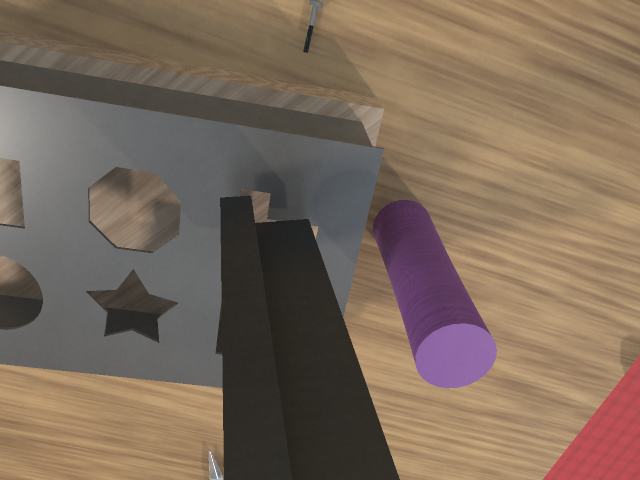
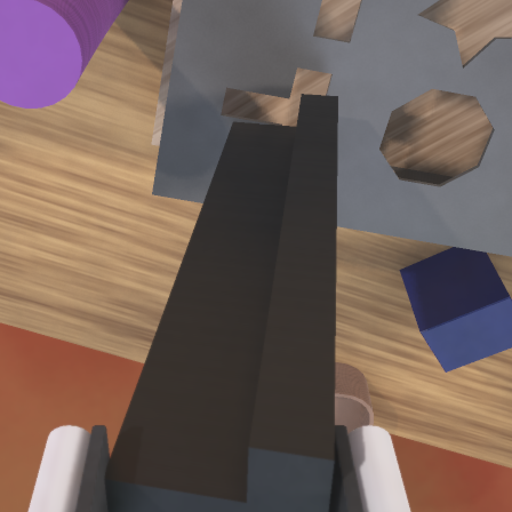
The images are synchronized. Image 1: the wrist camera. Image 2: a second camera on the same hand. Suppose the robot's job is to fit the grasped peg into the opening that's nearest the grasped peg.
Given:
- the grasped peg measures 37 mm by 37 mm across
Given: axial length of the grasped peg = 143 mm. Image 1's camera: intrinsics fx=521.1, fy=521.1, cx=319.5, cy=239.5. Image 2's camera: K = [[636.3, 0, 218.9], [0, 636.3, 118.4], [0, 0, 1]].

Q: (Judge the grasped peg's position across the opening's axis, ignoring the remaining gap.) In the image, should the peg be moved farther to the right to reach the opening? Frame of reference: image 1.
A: Yes

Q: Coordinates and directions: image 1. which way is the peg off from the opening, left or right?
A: left

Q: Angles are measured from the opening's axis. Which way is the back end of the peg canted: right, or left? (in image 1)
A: It's canted right.

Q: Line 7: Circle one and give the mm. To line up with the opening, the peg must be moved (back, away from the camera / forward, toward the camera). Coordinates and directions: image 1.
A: Back, away from the camera, 5 mm

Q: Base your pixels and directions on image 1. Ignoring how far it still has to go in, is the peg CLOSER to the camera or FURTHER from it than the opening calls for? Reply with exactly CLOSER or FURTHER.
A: CLOSER

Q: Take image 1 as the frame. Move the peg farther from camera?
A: Yes

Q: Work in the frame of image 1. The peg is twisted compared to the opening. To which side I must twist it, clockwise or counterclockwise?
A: Clockwise

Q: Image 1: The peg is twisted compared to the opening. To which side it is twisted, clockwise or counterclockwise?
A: Counterclockwise
